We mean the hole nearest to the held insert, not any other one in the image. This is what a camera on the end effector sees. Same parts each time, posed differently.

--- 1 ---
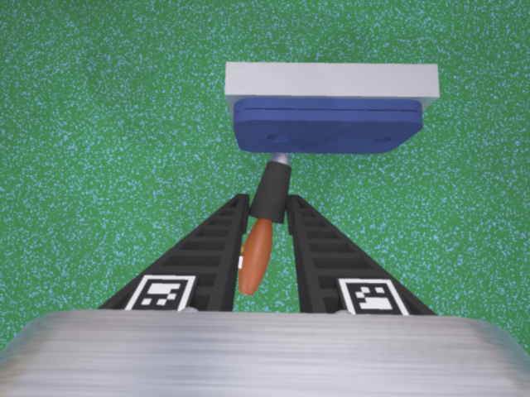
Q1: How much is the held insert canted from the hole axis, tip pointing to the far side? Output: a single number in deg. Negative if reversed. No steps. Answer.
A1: +1

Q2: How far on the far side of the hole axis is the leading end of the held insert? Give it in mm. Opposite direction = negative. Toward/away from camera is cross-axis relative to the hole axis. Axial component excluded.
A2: -1
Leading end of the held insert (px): [282, 155]

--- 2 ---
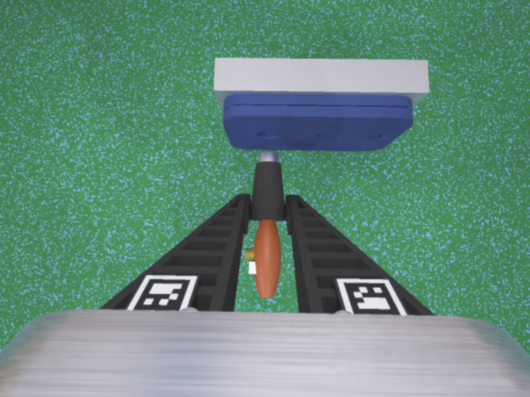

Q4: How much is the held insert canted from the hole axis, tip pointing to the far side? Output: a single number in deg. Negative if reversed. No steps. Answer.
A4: 0

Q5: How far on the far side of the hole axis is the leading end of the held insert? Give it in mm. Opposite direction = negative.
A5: 0
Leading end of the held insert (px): [268, 154]

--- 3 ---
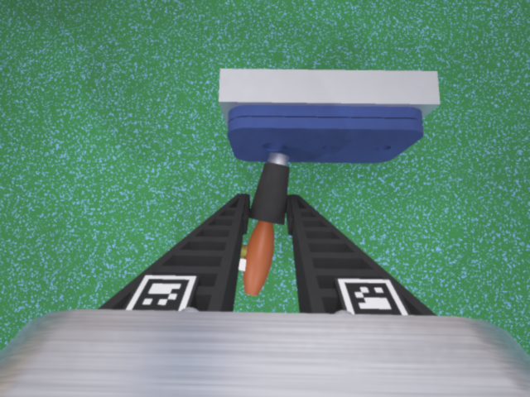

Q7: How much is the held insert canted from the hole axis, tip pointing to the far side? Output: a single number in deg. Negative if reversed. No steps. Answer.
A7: -8

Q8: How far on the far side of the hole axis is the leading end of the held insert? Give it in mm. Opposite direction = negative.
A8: 0
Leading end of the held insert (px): [279, 154]
